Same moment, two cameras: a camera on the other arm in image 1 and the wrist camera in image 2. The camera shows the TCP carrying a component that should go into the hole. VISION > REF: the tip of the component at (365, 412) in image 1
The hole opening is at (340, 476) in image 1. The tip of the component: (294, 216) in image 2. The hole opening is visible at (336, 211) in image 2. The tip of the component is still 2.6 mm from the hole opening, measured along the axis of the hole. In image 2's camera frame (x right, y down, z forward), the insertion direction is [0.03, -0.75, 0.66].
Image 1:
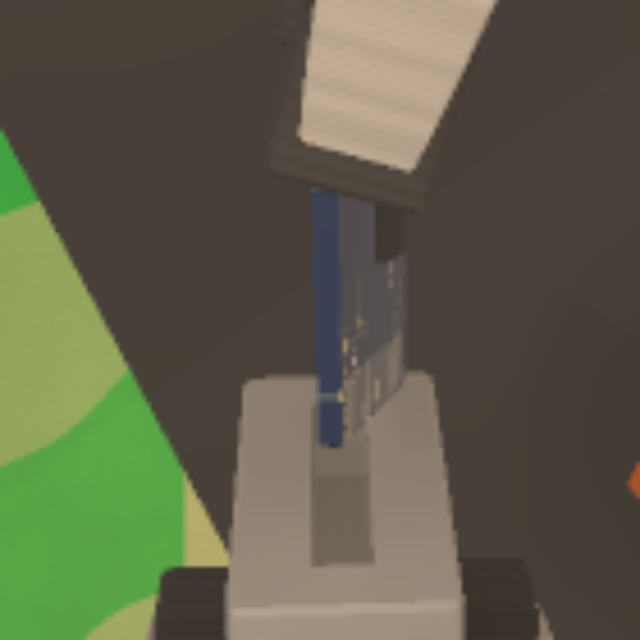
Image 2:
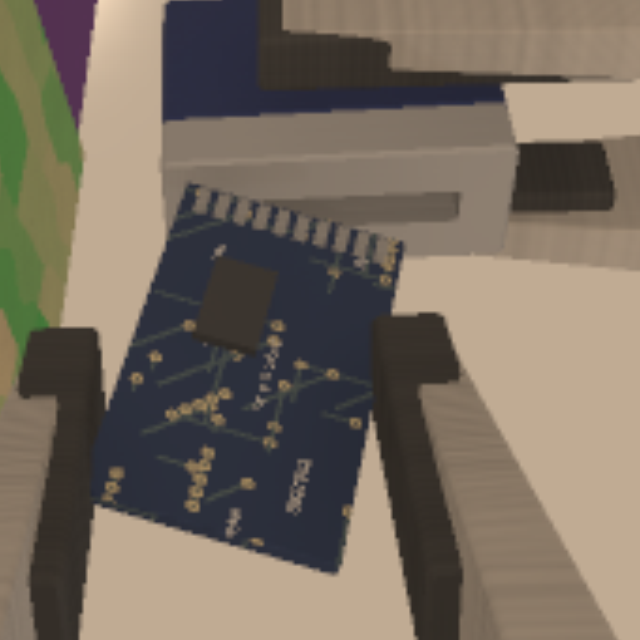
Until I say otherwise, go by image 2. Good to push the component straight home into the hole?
No. Tilt the component's tail end 13° right, pivoting on its leading end. Turn it 12° counterclockwise, as seen from its tail end. Move the component 4.1 mm right and 2.2 mm away from the camera. Then slide it straight in.

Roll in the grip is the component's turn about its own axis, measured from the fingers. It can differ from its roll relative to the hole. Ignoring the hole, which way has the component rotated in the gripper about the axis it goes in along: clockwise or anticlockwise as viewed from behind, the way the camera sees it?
clockwise

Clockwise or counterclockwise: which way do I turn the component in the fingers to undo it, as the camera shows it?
counterclockwise

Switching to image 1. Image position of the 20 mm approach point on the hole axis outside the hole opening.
(332, 178)

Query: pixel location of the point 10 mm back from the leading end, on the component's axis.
(362, 262)

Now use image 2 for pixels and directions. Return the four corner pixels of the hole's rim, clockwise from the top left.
(214, 202), (461, 191), (457, 220), (215, 231)

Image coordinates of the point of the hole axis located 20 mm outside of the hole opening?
(352, 355)

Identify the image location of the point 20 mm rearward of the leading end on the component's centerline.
(254, 361)

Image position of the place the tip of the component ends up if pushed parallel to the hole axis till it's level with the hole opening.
(293, 199)

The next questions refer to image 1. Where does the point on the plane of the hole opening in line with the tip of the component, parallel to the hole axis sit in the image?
(366, 447)

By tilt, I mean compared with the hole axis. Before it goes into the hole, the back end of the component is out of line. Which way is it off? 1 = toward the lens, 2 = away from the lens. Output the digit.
2
